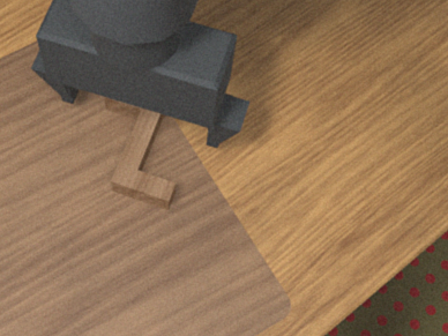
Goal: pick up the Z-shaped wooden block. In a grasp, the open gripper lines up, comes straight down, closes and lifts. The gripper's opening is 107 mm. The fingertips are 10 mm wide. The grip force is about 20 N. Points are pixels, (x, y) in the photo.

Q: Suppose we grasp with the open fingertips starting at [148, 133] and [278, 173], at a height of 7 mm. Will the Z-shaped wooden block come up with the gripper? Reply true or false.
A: false
